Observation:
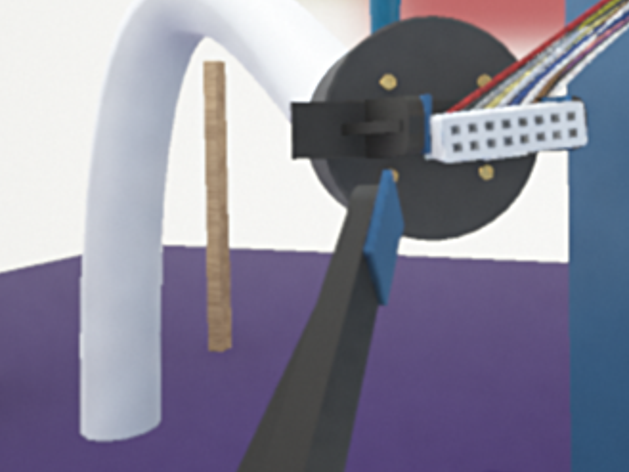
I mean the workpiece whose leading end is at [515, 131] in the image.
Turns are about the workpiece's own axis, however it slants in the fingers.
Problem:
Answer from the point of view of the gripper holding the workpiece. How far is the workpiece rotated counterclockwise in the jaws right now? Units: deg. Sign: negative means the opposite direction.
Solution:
-6

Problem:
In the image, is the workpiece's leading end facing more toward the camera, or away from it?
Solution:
toward

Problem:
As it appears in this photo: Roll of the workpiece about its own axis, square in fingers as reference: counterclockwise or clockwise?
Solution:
counterclockwise
